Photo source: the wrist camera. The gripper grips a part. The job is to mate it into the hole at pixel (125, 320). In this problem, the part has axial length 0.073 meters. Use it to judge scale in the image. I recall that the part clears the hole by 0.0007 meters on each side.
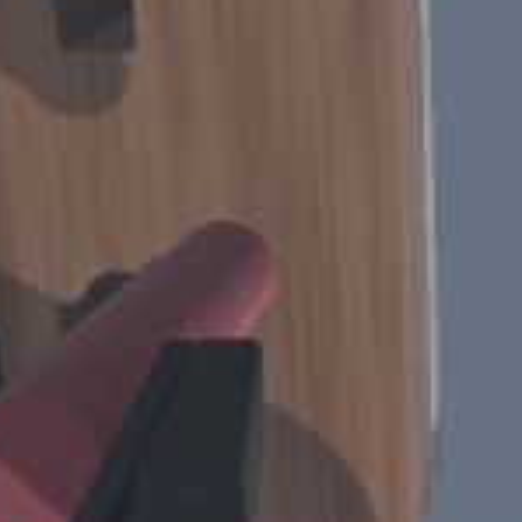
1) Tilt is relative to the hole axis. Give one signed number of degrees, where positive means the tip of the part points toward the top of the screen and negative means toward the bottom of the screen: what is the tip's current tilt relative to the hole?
-7.5
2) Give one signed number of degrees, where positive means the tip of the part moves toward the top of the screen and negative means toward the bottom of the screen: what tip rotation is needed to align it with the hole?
7.5
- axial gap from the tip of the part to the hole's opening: 16.9 mm
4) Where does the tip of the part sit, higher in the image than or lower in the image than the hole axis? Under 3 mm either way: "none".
higher
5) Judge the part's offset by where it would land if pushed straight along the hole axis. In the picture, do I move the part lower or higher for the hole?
Move it lower in the picture.
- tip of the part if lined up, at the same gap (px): [85, 372]
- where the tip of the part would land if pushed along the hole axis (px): [255, 226]
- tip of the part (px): [224, 272]
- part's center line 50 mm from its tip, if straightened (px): [93, 463]
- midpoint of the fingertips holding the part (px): [86, 387]
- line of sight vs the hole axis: 25.8 degrees
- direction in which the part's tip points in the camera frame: [0.03, -0.29, 0.96]
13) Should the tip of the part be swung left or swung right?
It should be swung right.
